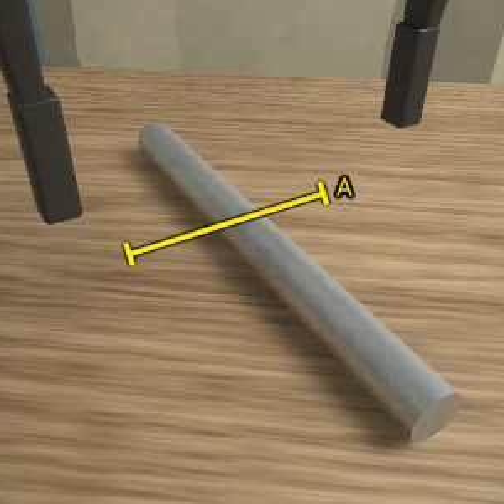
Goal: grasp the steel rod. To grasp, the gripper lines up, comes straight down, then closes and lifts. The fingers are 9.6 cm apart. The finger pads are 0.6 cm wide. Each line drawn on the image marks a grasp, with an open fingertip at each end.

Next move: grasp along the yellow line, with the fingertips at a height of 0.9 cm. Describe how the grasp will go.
It's held firmly, and lifts cleanly.
